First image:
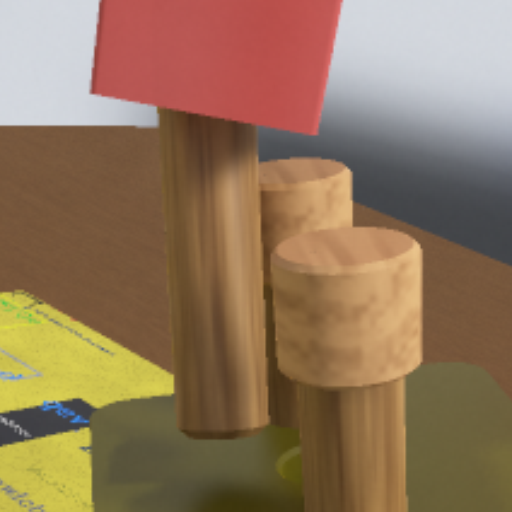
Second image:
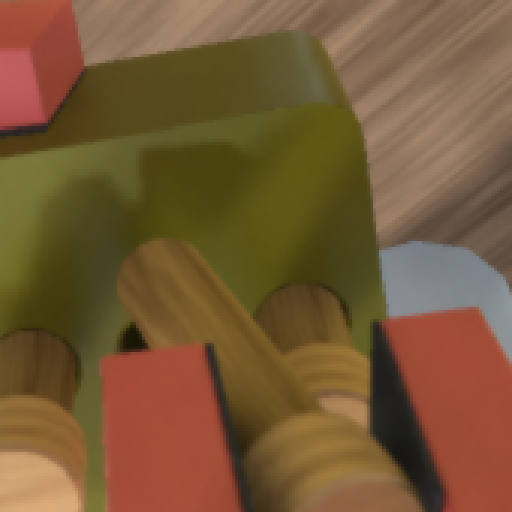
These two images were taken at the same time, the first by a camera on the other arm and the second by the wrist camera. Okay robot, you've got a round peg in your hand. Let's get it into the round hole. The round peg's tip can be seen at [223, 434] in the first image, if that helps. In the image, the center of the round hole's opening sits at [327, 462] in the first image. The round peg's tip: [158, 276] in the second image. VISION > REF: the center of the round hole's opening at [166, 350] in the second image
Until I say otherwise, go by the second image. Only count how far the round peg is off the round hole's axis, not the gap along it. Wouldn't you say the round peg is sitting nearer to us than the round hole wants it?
Yes

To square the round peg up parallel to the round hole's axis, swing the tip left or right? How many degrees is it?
15.4° right

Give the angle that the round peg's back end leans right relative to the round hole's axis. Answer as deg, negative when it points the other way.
15.4

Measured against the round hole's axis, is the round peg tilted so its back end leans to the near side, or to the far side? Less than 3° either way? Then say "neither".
neither

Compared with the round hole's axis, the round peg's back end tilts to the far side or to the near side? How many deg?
1.8° to the far side
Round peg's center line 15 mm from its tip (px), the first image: [215, 272]
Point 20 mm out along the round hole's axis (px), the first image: [317, 258]
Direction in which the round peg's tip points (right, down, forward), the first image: [0.04, 0.97, 0.25]
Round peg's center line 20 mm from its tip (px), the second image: [227, 370]
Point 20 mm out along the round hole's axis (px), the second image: [172, 450]
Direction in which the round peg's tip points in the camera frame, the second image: [-0.32, -0.43, 0.85]
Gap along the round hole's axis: 3.9 mm
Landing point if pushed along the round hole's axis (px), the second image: [157, 260]
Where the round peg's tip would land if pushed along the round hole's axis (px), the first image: [226, 471]
